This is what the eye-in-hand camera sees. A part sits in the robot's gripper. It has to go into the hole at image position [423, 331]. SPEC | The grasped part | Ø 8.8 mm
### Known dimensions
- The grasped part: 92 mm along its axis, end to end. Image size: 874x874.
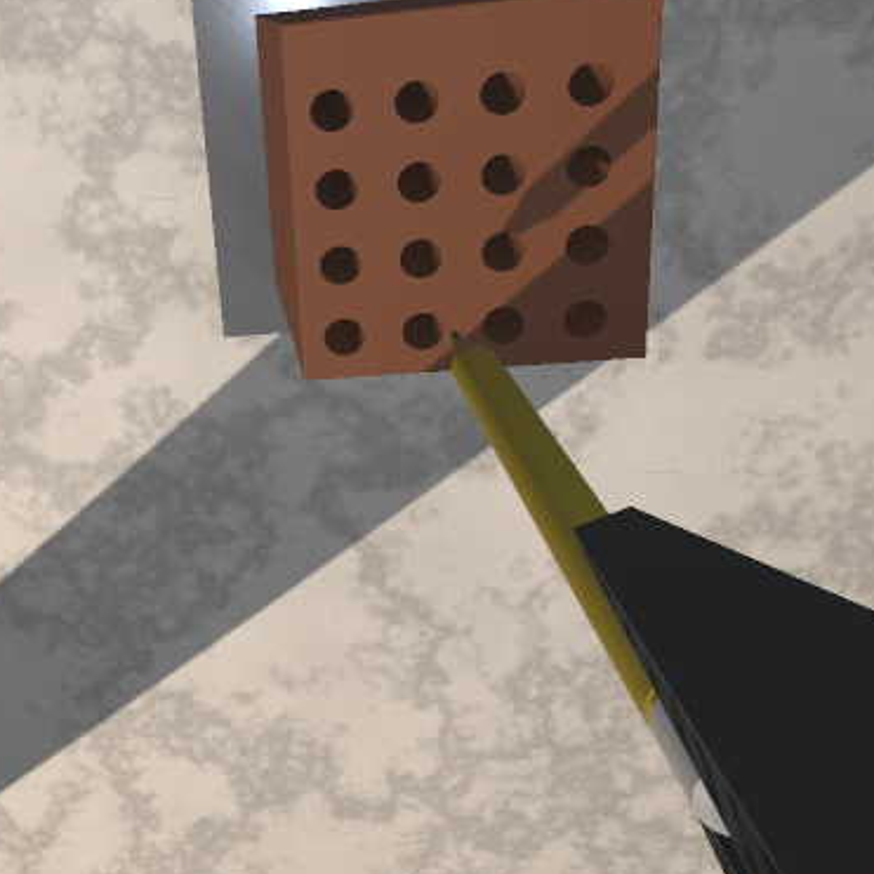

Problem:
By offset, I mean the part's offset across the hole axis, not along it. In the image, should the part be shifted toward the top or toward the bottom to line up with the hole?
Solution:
Toward the bottom

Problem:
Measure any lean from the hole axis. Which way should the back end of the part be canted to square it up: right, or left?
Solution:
It should be canted right.

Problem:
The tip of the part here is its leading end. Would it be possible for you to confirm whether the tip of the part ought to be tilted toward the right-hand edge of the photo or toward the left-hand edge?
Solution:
It ought to be tilted toward the left-hand edge.

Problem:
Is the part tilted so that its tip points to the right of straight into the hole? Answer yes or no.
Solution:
yes
